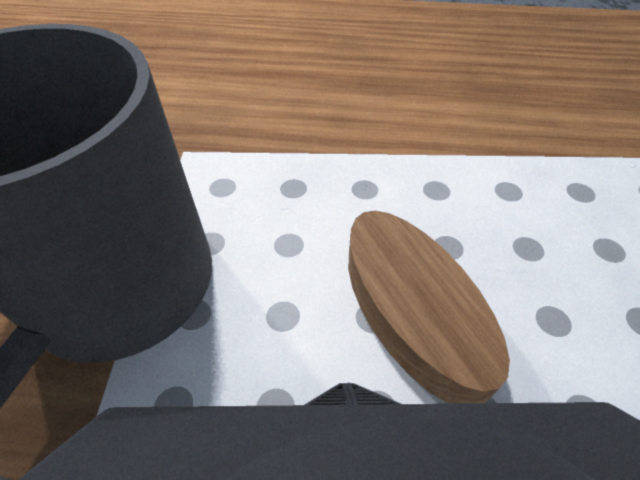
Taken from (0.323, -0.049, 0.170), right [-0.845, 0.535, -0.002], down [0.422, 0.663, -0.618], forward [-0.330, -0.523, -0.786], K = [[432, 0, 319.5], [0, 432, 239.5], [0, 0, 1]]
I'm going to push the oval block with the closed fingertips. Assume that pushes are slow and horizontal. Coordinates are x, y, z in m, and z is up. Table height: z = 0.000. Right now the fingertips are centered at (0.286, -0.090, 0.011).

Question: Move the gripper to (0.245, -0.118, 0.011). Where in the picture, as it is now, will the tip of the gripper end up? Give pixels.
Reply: (386, 284)

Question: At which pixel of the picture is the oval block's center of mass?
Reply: (417, 300)

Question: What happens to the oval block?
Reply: It slides, and turns clockwise by about 15° (seen from above).
